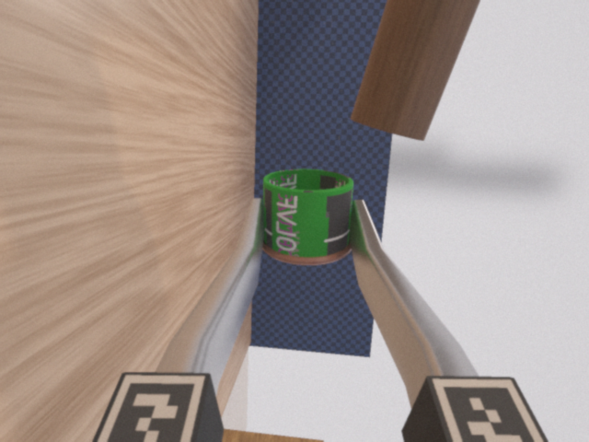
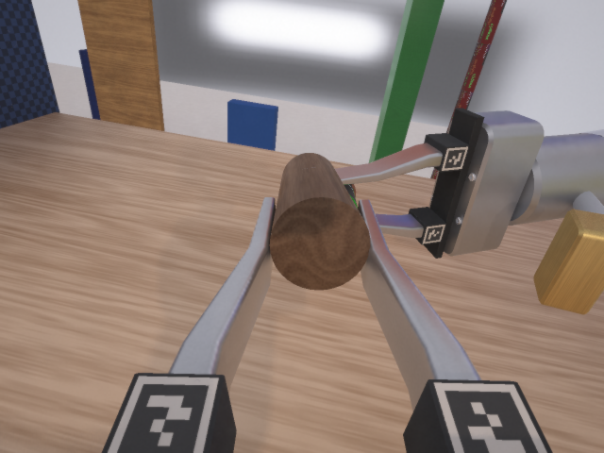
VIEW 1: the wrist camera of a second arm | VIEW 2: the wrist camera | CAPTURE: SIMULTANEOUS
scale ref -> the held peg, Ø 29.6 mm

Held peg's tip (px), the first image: (386, 129)
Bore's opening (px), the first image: (307, 178)
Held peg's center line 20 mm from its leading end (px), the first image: (405, 75)
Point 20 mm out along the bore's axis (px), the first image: (309, 122)
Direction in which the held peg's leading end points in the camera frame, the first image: [-0.25, 0.90, 0.37]
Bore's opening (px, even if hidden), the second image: (331, 213)
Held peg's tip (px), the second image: (309, 180)
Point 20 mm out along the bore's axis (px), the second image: (333, 232)
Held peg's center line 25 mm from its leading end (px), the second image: (311, 191)
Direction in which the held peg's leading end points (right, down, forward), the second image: [-0.01, -0.33, 0.94]
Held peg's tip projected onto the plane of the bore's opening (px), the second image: (309, 167)
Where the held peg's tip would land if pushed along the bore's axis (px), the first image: (382, 170)
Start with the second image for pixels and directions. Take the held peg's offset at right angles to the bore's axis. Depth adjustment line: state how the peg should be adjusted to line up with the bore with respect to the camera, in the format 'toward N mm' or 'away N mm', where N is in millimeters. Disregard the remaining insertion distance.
away 32.3 mm
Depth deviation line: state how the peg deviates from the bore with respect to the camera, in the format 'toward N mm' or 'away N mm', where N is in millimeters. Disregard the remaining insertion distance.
toward 32.3 mm
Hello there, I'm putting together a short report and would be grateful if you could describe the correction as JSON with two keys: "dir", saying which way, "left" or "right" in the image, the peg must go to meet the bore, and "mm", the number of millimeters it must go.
{"dir": "right", "mm": 11.9}
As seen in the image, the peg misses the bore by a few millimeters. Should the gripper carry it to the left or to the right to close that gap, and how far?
To the right, 11.9 mm
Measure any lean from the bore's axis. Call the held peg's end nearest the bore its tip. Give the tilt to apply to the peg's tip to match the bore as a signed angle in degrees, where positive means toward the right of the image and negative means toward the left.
+3°
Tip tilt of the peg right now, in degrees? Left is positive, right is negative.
+3°
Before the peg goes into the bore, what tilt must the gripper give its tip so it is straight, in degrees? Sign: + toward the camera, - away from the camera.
+13°
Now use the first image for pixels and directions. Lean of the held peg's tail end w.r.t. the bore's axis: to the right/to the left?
Right
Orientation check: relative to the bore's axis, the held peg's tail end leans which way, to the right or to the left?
Right
